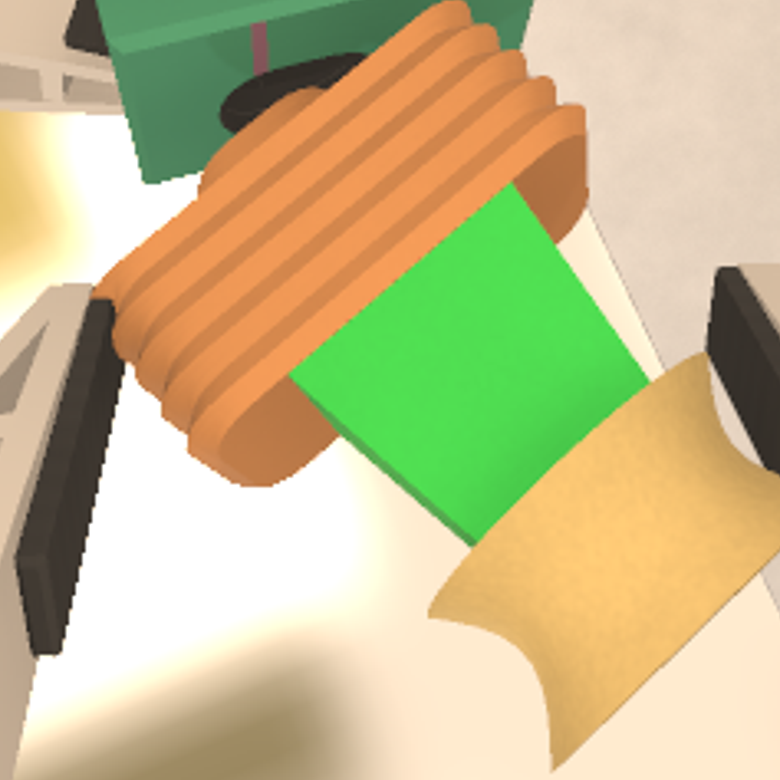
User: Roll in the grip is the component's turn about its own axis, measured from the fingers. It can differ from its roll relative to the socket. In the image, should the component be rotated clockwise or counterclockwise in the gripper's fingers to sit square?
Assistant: clockwise

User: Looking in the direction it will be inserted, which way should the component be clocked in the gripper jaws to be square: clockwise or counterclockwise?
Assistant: Clockwise

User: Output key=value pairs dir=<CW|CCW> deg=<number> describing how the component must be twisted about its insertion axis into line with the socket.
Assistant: dir=CW deg=13

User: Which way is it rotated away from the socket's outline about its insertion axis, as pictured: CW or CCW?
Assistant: CCW

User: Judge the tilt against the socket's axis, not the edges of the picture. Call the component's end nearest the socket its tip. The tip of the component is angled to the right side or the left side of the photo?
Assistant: It is angled to the left side.

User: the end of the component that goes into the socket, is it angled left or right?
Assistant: left

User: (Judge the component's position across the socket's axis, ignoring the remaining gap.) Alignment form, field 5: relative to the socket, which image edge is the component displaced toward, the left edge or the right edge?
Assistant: Left edge

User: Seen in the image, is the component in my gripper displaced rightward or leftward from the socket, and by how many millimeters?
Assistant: Leftward, 5 mm

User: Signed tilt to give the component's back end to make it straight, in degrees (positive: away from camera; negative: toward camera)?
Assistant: +2°
